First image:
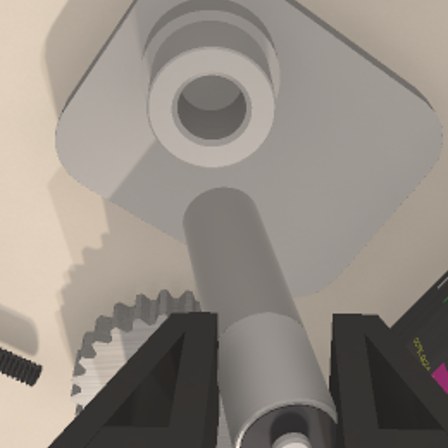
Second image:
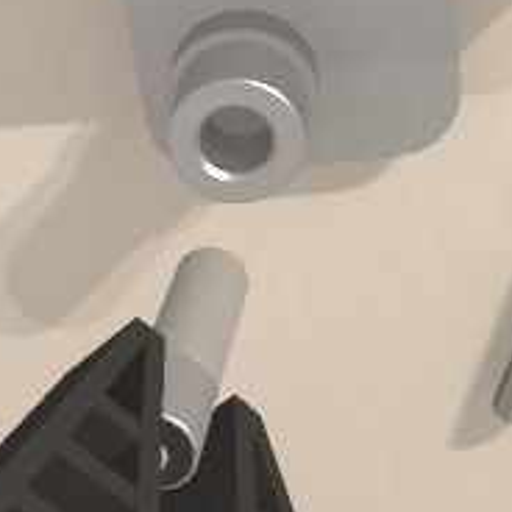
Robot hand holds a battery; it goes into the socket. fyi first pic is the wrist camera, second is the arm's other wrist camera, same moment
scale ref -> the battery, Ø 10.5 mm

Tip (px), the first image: x=221, y=220
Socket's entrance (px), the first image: x=212, y=110
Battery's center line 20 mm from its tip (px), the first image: x=246, y=302
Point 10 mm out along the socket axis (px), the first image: x=212, y=131
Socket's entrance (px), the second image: x=235, y=143
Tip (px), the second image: x=212, y=279
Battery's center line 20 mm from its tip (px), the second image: x=188, y=349
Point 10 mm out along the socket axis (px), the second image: x=232, y=171
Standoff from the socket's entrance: 42.4 mm
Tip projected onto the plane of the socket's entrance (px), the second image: x=230, y=143
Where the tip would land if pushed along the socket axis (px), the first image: x=215, y=106
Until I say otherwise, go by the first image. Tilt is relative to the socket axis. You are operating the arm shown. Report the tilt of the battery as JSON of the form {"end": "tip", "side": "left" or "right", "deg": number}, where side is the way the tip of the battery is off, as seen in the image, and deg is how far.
{"end": "tip", "side": "left", "deg": 7}
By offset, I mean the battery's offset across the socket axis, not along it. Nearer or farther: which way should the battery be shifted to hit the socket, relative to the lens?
Farther
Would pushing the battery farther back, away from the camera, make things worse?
No
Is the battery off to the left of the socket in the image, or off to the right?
It's off to the right.
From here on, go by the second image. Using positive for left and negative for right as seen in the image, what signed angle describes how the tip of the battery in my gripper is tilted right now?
-5°
